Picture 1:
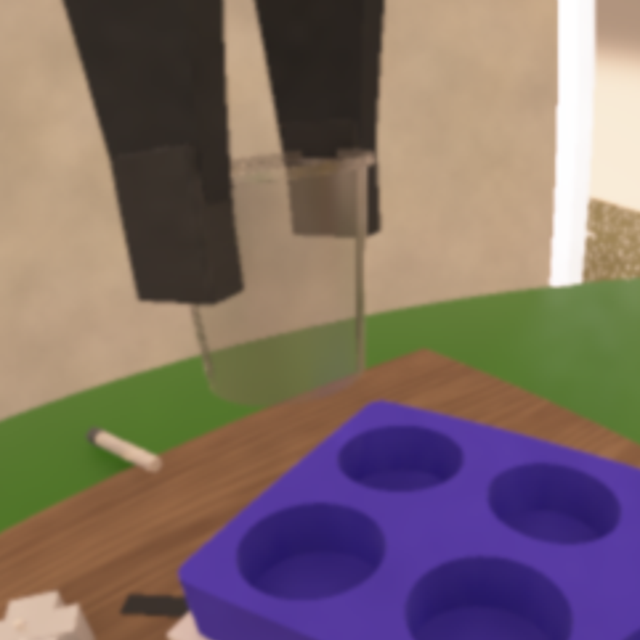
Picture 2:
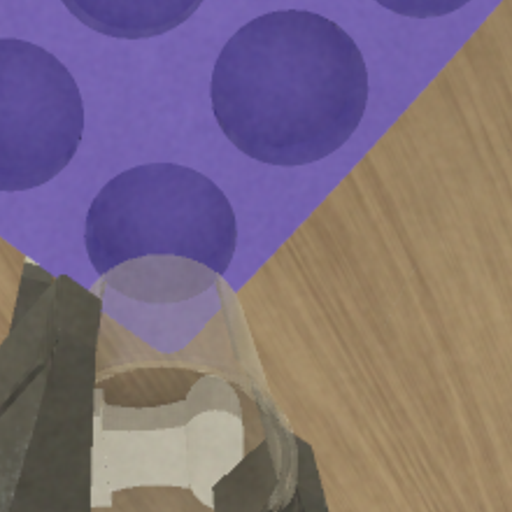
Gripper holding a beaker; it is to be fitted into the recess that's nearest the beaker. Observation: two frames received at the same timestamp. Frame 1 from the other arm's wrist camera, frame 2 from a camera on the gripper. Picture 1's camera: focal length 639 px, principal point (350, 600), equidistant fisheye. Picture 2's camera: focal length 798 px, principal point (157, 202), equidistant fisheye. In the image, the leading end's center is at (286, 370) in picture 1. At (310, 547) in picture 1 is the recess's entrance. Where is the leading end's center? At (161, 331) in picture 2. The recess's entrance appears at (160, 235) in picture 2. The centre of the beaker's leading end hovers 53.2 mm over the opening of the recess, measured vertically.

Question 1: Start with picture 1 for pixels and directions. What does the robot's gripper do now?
It's lined up and straight, so guide it straight in.
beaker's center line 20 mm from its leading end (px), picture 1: (276, 287)
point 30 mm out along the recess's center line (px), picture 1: (297, 455)
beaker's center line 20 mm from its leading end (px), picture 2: (161, 382)
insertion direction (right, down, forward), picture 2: [0.00, -0.34, 0.94]
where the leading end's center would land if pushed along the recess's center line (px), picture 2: (160, 235)
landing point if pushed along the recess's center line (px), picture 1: (310, 547)
